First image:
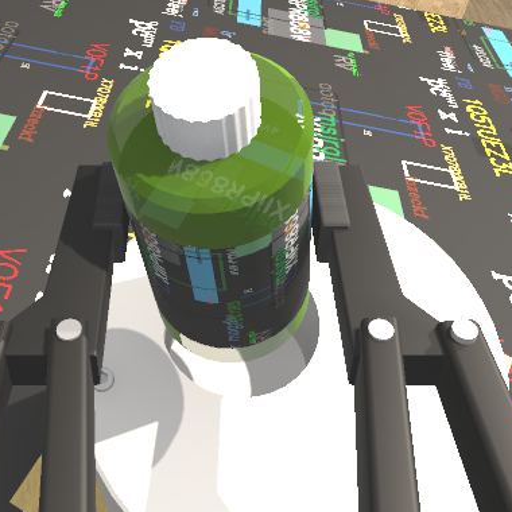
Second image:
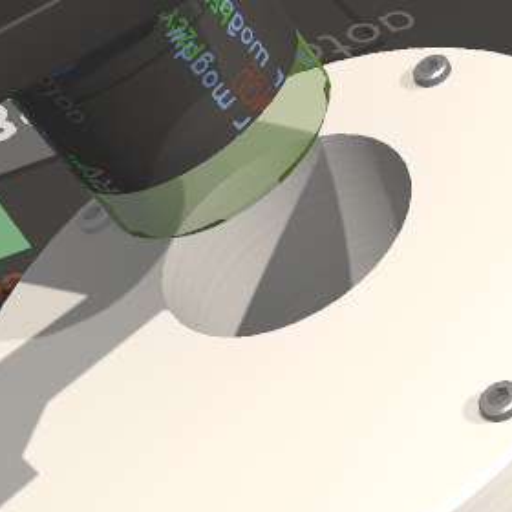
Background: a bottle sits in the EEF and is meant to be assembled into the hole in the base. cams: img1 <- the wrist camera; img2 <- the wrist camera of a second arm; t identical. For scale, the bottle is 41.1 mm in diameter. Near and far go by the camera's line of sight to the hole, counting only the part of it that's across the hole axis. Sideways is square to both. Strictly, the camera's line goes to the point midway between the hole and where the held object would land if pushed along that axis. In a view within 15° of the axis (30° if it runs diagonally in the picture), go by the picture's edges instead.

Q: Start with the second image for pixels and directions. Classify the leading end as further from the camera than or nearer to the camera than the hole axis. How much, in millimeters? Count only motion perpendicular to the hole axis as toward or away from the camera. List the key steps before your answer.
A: The second image: leading end at (225, 152), hole at (285, 232)
The first image: leading end at (232, 291), hole at (240, 319)
Let g be the gap along the axis, d the offset away from the second image's camera, and s the offset to the right in the second image
s ≈ -0.8 mm
In the second image it looks 15.3 mm out along the axis: 0.82 g + 0.57 d = 15.3
In the first image it looks -2.7 mm across the axis (right is positive): -0.99 d + 0.11 s = -2.7
Solving: g = 16.8 mm, d = 2.6 mm
=> further, 2.6 mm
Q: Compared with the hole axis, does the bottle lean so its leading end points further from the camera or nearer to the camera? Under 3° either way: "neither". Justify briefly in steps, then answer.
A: If it were straight, the bottle would be seen about 58° from end-on
It's seen about 62° from end-on
Its rear end leans 62 - 58 = 4° further from the camera, so its leading end points nearer to the camera
=> nearer
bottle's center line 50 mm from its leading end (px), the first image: (218, 192)
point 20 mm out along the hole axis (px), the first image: (243, 285)
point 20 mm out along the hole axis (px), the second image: (225, 143)
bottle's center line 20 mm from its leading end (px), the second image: (152, 57)
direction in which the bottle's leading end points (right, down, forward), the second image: [0.43, 0.60, 0.67]
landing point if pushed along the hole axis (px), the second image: (275, 227)
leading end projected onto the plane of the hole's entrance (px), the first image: (231, 320)
